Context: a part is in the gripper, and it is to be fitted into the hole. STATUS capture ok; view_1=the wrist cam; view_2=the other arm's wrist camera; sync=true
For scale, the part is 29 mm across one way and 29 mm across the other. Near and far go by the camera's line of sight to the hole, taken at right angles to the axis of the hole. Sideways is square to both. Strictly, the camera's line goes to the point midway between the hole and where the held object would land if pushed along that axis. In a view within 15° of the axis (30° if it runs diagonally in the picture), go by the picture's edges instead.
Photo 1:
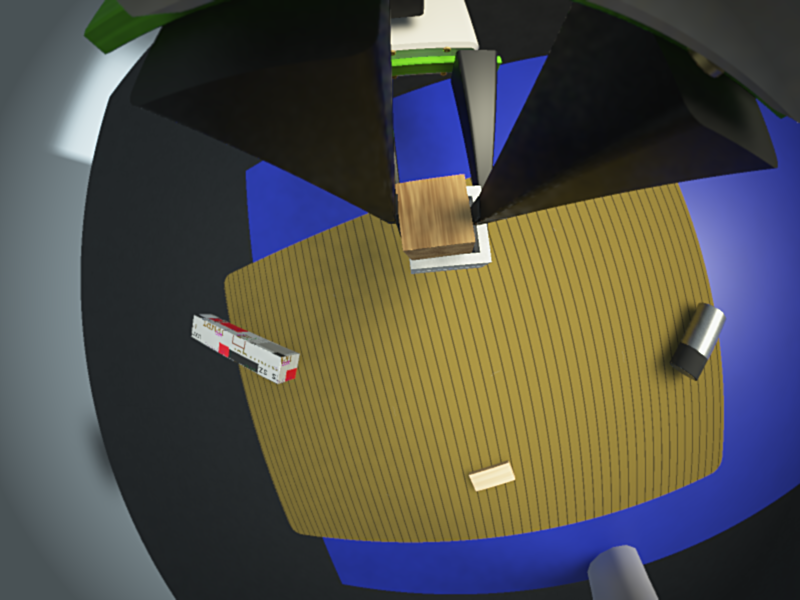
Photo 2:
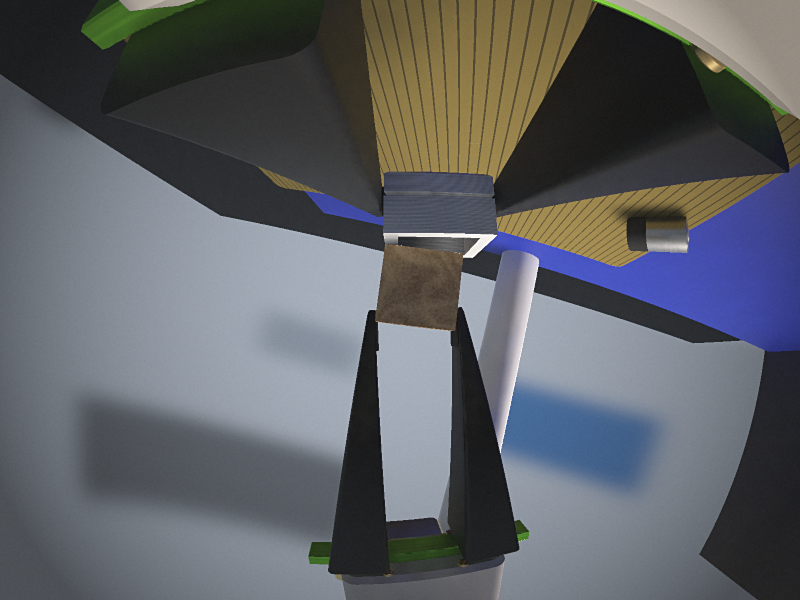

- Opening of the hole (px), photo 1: (447, 225)
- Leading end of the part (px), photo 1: (437, 227)
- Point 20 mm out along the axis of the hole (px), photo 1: (451, 214)
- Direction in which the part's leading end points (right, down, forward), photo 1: [0.16, 0.02, 0.99]
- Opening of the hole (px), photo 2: (435, 246)
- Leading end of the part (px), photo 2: (422, 256)
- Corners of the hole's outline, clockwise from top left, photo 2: (397, 236), (480, 238), (464, 255), (398, 254)
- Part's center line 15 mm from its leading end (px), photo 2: (418, 292)
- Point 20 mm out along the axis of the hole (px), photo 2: (436, 295)
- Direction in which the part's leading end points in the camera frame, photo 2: [0.12, -0.99, 0.08]
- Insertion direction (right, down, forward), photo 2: [0.00, -1.00, 0.08]
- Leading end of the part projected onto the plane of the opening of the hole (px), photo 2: (422, 247)
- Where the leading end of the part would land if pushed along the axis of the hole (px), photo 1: (437, 229)

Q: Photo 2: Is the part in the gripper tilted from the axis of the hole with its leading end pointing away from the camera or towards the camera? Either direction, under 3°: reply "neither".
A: neither

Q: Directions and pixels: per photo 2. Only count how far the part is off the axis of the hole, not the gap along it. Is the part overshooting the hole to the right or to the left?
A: left

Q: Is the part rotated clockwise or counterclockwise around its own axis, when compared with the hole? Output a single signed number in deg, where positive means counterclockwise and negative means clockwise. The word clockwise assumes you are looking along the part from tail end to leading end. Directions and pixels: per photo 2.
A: 0.9

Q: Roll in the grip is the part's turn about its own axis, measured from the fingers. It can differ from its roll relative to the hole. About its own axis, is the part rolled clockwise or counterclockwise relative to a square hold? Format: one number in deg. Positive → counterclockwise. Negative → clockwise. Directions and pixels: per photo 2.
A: 6.5

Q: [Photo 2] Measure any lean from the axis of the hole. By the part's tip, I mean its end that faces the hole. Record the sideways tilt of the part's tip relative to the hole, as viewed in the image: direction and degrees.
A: Right, 7.1°

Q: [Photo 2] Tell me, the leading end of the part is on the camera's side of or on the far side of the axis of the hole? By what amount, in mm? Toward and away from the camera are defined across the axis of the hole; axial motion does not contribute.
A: 1.2 mm to the far side

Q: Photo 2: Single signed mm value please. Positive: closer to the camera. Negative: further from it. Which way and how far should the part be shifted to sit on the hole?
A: 1.2

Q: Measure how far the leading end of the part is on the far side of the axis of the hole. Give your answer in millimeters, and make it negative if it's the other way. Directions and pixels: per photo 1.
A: -3.9

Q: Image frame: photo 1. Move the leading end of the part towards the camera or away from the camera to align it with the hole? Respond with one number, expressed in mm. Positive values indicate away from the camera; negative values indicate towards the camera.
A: 3.9

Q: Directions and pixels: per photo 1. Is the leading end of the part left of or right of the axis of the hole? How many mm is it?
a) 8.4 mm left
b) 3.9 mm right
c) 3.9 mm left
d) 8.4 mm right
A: c

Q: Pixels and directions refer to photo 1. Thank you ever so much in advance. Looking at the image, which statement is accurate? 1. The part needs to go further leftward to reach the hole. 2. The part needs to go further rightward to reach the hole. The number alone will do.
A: 2
